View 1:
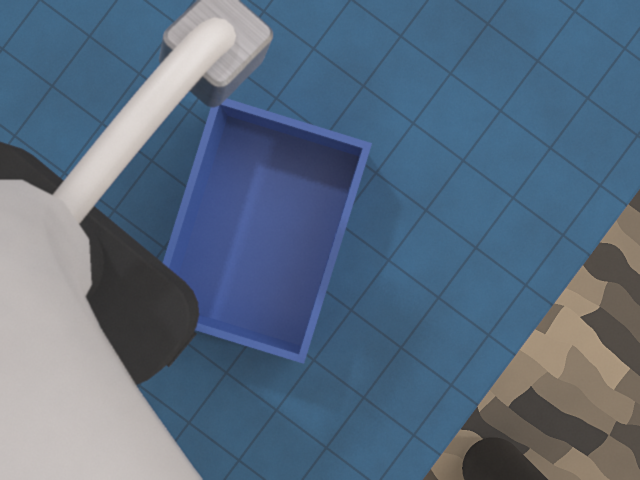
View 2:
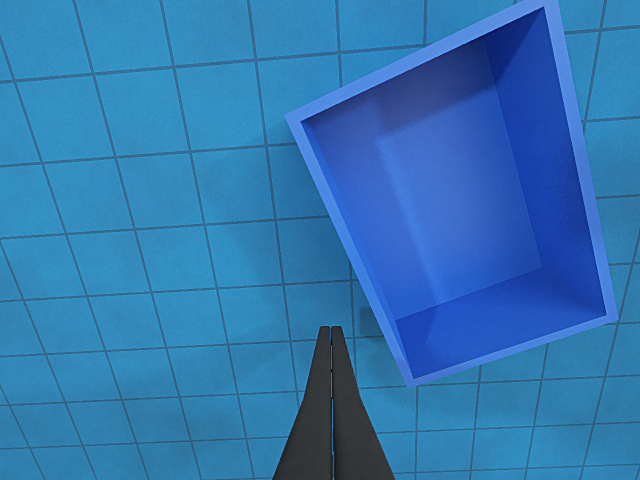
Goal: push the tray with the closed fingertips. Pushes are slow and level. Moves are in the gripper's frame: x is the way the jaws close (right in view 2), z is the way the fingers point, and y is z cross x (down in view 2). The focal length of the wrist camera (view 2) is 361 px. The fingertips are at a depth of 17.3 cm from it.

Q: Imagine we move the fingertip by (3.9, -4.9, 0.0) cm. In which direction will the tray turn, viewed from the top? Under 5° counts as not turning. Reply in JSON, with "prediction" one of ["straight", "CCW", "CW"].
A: {"prediction": "straight"}

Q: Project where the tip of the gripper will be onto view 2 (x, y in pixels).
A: (420, 243)
